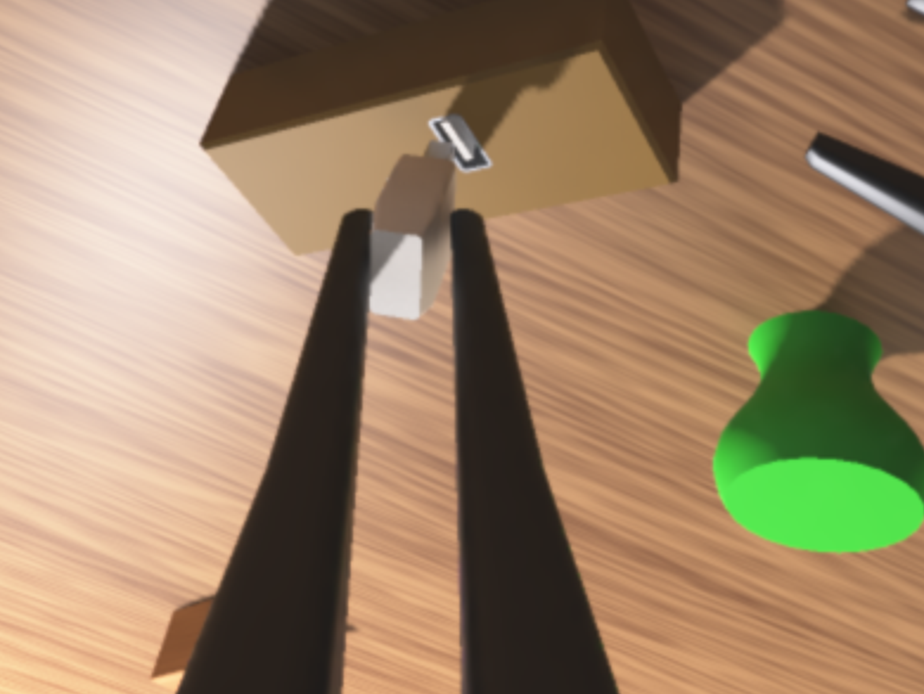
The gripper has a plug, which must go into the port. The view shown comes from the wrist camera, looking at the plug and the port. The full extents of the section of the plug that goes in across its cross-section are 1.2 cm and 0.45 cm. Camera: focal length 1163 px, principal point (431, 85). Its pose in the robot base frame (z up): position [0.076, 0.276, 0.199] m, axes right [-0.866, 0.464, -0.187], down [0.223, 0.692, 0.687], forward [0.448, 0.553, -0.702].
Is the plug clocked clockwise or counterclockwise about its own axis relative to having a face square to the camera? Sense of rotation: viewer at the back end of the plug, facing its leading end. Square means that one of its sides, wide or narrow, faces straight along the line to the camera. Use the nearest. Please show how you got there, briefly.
Across its leading end, its midline runs from (428, 169) to (453, 172)
Square to the camera, that would run from (429, 165) to (453, 176)
So it's rolled about 18° counterclockwise
Answer: counterclockwise
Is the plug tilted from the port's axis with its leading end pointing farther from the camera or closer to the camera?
farther
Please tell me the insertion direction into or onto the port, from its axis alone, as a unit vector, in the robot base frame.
[0.00, 0.00, -1.00]
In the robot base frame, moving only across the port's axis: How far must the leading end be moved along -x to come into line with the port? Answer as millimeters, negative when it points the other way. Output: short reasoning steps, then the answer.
Move right ≈ 2.2 mm, along [-0.80, 0.60, 0.00]
Move farther from the camera ≈ -3.6 mm, along [0.60, 0.80, 0.00]
x: 2.2 × -0.8 + -3.6 × 0.6 = -3.9 mm
Answer: 3.9
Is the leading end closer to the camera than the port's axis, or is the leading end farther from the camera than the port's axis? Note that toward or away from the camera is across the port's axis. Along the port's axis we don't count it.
farther
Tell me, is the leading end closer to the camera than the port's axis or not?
no
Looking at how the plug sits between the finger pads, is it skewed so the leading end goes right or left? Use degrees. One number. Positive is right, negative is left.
12
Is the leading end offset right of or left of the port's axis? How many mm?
2.2 mm left
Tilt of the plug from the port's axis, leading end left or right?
right
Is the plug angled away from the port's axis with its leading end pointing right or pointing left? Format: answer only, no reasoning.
right
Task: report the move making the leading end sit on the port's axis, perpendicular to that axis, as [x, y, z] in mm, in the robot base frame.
[-3.9, -1.6, 0.0]
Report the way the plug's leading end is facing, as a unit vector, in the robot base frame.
[0.12, 0.31, -0.94]
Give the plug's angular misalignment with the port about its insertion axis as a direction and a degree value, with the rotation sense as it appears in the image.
clockwise 26 deg
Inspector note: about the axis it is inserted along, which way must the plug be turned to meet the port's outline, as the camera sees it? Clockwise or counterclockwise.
counterclockwise
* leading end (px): (441, 171)
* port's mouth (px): (460, 143)
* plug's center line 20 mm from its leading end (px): (415, 230)
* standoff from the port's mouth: 4.1 mm
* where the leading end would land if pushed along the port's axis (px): (445, 154)
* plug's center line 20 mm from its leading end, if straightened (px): (419, 261)
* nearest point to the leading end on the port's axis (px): (456, 160)
